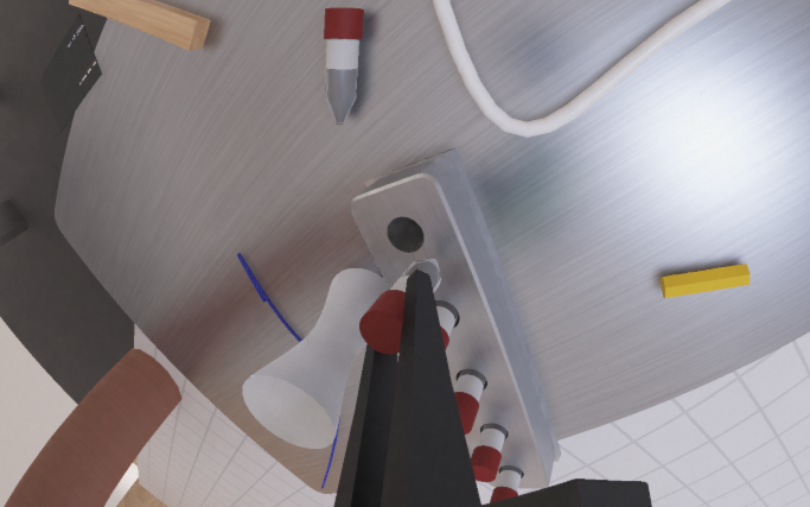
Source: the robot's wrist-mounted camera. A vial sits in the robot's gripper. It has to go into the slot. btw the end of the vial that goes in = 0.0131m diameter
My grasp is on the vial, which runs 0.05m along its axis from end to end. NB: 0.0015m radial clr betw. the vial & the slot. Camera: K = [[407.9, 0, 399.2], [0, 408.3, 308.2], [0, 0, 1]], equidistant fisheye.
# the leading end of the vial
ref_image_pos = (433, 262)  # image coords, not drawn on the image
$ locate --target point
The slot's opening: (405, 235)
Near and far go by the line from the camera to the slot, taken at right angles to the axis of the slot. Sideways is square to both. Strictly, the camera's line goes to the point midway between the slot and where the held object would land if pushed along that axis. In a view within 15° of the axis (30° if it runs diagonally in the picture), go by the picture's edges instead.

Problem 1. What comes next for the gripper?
Swing the vial's rear end 4° to the far side, pivoting on its leading end. Move the vial 15.8 mm left. Then slide it straight in.
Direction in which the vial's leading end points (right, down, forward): [0.37, -0.51, 0.78]
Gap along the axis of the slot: 4.0 mm
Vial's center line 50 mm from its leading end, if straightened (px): (382, 342)
